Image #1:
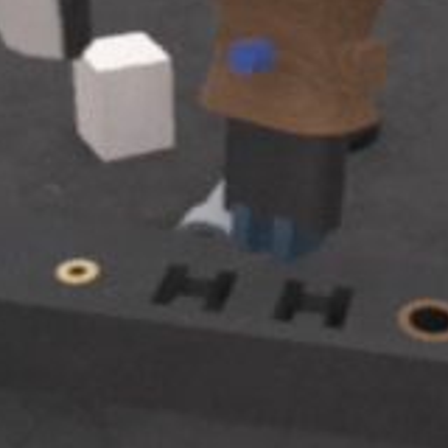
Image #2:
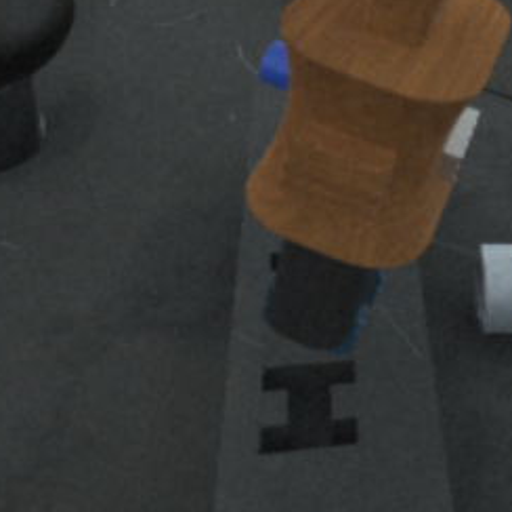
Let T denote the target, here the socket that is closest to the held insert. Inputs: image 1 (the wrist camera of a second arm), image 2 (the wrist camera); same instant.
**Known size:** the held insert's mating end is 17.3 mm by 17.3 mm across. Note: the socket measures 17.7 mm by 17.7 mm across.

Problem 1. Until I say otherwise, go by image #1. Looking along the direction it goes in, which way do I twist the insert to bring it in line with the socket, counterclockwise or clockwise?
Twist it 23° counterclockwise.
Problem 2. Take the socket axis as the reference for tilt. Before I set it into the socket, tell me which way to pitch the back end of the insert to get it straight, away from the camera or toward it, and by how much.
Toward the camera by 12°
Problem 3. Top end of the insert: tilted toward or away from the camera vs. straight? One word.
away
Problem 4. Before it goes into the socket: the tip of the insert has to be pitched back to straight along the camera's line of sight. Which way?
Away from the lens
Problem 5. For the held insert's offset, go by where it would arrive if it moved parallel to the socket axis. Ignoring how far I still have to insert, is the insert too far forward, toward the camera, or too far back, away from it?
It's too far back.
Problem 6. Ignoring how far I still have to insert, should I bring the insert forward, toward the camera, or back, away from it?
I should bring it forward.
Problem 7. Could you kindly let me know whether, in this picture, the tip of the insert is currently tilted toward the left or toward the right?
The tip is tilted toward the left.
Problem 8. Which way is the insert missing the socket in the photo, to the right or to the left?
It's missing it to the left.
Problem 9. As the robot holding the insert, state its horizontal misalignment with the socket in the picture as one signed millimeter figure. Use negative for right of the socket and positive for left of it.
+8.8 mm
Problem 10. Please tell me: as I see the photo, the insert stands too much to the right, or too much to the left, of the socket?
Too much to the left
